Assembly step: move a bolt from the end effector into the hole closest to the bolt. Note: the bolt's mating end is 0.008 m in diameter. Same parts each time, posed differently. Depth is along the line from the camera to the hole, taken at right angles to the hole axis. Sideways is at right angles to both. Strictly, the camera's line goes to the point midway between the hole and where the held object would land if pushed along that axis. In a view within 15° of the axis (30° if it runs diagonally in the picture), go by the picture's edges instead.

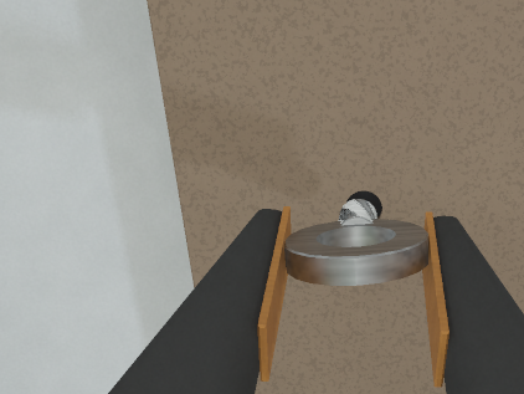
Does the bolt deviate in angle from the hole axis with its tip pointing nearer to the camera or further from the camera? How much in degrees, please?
further, 6 deg
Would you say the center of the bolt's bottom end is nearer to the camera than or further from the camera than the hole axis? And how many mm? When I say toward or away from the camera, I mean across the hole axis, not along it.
nearer, 1.5 mm

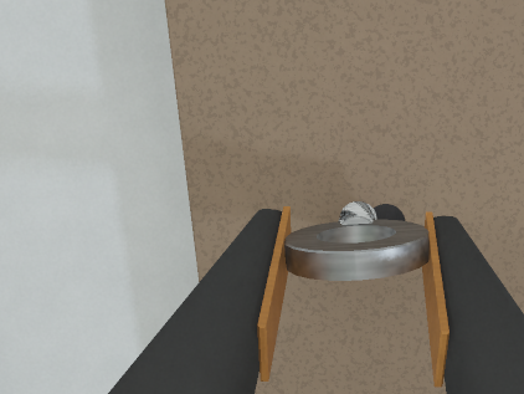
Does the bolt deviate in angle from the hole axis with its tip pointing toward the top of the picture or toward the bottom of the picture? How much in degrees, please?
0 deg
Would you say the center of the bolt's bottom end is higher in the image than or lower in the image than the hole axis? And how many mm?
higher, 0.9 mm

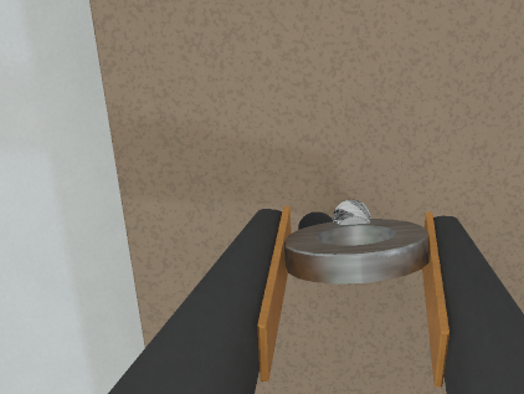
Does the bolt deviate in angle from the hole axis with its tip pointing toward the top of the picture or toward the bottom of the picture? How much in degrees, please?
down, 1 deg
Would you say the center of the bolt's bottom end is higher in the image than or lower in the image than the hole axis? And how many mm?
higher, 3.4 mm

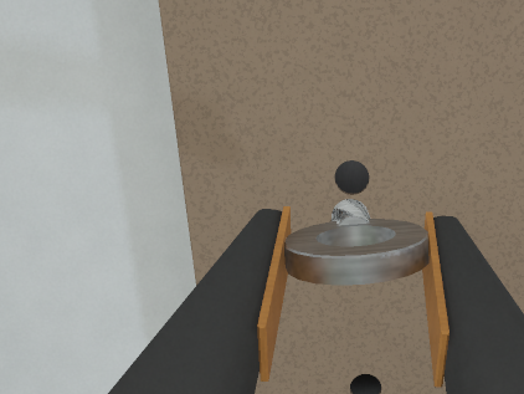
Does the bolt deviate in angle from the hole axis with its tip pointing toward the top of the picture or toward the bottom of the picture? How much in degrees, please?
0 deg
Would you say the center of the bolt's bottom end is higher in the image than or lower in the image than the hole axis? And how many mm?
lower, 3.9 mm

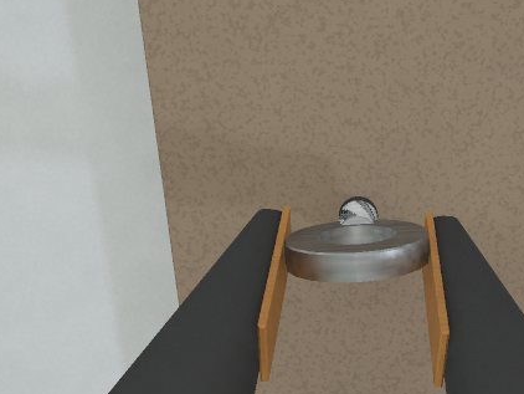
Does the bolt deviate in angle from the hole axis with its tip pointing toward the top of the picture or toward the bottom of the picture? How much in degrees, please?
0 deg
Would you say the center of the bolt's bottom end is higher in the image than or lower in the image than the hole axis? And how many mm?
0.0 mm

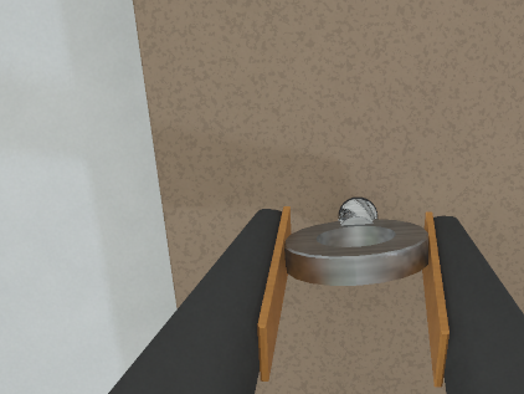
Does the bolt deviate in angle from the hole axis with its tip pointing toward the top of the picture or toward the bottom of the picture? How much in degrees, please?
0 deg
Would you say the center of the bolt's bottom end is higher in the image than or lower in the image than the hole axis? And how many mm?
0.0 mm

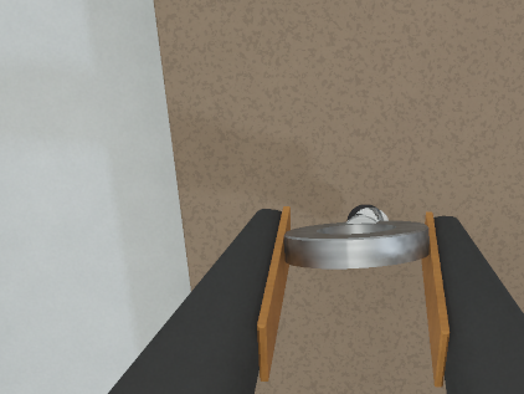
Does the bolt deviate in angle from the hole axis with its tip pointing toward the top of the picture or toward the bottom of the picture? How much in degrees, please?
down, 6 deg
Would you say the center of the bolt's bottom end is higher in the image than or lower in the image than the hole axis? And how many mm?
higher, 1.0 mm

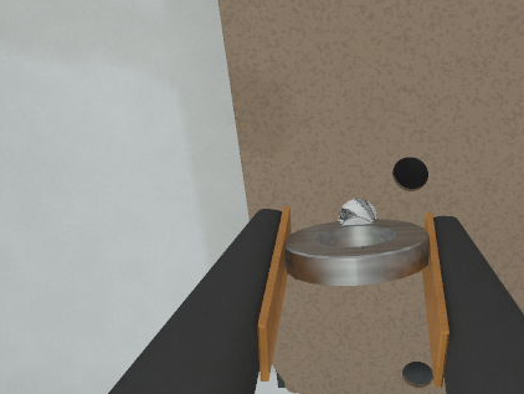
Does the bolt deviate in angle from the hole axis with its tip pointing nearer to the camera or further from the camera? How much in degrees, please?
further, 12 deg
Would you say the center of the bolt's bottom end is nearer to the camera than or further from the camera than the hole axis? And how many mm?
further, 5.5 mm
